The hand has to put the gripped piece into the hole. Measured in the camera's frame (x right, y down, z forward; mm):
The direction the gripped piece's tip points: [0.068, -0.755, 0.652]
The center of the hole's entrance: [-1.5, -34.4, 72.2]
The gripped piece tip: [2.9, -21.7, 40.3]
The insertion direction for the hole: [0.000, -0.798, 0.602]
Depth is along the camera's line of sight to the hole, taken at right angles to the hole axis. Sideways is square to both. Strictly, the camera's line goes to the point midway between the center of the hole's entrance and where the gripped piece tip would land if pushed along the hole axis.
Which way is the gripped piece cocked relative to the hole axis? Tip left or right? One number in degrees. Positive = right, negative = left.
4
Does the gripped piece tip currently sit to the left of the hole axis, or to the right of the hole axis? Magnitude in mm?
Right, 4.9 mm
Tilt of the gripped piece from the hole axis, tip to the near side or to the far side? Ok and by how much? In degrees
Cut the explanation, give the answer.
Far side, 4 degrees
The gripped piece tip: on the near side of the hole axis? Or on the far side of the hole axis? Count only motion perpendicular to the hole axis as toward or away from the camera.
Near side
